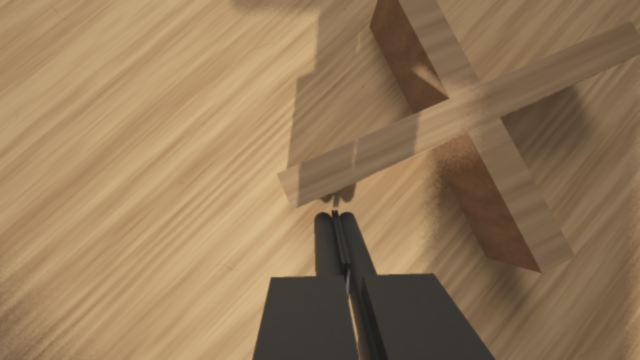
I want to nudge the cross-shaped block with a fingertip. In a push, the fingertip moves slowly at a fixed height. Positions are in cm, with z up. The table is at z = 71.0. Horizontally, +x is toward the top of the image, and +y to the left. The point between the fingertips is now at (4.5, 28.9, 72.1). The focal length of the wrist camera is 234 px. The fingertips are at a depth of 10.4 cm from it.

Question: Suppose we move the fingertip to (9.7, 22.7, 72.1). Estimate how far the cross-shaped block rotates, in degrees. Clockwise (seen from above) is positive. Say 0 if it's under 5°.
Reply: 0

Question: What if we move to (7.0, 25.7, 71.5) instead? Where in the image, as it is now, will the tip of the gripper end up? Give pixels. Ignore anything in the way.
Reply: (398, 170)
